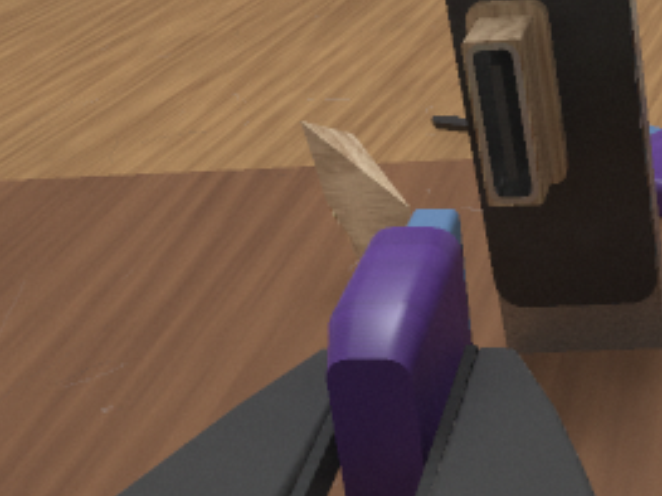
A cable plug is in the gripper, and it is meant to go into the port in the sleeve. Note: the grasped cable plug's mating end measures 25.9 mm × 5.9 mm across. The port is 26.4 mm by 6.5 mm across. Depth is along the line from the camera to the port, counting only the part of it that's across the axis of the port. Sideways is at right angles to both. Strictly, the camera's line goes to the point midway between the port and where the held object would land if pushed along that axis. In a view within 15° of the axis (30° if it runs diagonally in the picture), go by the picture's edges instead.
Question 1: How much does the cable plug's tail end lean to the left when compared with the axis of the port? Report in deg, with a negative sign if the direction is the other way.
-2
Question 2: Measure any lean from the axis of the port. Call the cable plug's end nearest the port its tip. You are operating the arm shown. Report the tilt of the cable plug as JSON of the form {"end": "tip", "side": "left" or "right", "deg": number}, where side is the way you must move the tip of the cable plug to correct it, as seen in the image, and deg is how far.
{"end": "tip", "side": "right", "deg": 2}
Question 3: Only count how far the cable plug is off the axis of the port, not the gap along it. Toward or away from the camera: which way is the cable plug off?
Away from the camera
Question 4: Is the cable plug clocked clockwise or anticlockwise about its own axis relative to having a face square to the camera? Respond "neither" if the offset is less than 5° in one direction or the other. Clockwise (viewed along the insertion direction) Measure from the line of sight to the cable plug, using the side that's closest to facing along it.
Anticlockwise
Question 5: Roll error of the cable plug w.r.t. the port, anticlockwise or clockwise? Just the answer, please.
Clockwise
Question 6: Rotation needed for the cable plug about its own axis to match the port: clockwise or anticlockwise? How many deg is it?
Anticlockwise, 4°
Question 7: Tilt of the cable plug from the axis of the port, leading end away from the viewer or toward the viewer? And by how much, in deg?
Away, 1°
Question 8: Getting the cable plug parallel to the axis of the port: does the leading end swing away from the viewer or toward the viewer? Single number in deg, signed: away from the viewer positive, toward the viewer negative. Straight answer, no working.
-1
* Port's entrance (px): (503, 125)
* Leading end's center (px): (445, 296)
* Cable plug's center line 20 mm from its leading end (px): (412, 384)
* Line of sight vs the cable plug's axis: 33°
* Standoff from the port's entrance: 51.4 mm
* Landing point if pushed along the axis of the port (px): (518, 137)
